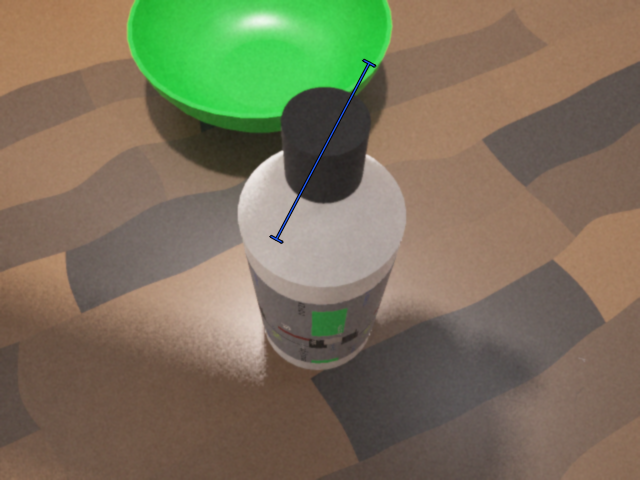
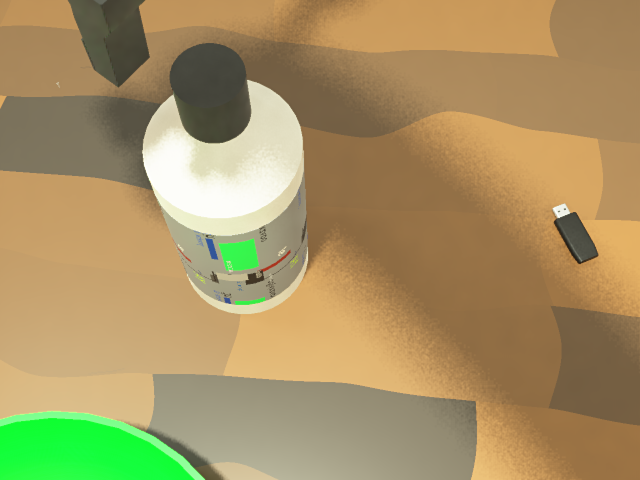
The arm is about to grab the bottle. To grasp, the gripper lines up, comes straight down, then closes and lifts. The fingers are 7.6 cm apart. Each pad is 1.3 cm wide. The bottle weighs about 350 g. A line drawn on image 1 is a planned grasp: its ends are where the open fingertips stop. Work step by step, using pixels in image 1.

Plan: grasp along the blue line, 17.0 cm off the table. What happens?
Open fingertips: (276, 239) and (369, 63)
Way in: clear.
The fingers overlap it by 0.6 cm from their tips.
Width at the pads: 2.7 cm
Once gripped, the pads press on it head-on.
Weight: about 350 g
Center of mass: (319, 264), 0.3 cm horizontally from the middle of where it's gripped
The pads can hold that.
Answer: It's held firmly, and lifts cleanly.
